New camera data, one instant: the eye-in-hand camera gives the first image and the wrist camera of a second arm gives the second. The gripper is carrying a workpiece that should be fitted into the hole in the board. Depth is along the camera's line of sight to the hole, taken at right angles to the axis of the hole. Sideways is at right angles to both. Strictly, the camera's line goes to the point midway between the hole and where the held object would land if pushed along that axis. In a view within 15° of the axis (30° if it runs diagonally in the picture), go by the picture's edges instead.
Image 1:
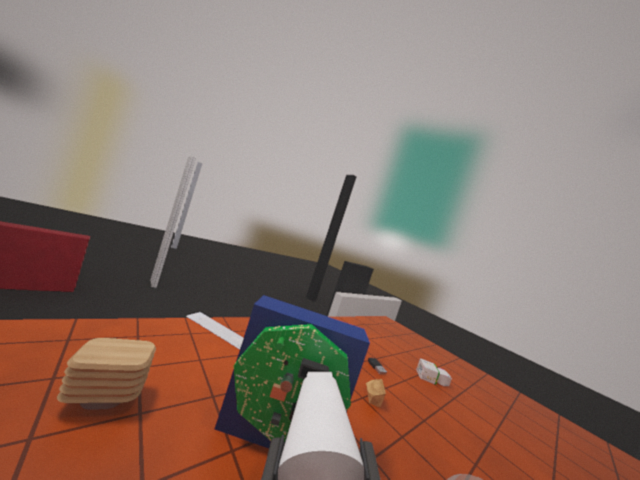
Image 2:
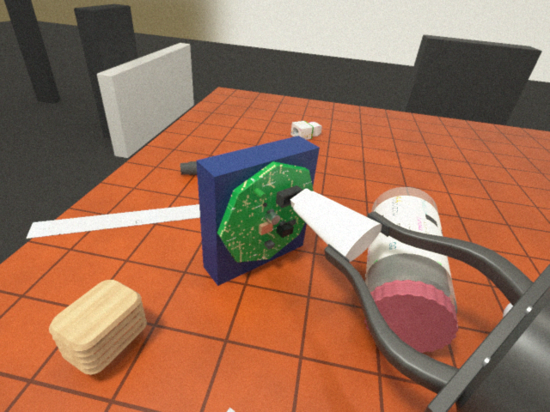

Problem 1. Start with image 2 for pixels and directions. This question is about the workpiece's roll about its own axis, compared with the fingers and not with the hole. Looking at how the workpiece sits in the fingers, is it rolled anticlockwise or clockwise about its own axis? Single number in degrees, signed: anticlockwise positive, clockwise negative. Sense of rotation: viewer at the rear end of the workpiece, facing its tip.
0

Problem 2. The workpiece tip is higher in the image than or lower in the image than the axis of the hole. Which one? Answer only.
Higher

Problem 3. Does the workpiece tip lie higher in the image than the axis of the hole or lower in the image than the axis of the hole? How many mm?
Higher, 4 mm

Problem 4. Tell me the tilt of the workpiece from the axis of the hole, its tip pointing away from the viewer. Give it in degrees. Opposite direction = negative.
-3

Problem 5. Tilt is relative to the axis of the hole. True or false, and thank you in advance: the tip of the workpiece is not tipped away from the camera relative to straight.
True

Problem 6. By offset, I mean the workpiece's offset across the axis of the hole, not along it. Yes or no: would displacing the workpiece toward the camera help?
Yes

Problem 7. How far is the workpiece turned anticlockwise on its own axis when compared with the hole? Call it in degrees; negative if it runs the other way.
+17

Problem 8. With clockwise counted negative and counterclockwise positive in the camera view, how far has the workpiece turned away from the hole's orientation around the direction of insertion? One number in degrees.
+17°
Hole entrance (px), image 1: (313, 374)
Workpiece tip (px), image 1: (319, 376)
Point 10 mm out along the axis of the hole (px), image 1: (312, 384)
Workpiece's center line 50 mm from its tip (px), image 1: (321, 452)
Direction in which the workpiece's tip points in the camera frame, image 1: [-0.01, -0.06, 1.00]
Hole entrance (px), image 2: (292, 198)
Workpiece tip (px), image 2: (298, 197)
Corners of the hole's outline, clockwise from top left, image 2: (284, 197), (301, 191), (300, 199), (283, 206)
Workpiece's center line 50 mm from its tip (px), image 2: (352, 235)
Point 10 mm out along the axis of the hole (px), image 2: (301, 205)
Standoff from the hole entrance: 2 mm
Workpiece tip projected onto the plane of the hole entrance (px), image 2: (297, 195)
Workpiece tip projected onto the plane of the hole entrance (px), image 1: (319, 375)

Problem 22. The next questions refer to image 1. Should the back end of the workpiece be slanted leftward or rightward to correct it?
It should be slanted leftward.

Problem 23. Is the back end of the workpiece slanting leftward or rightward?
It slants rightward.
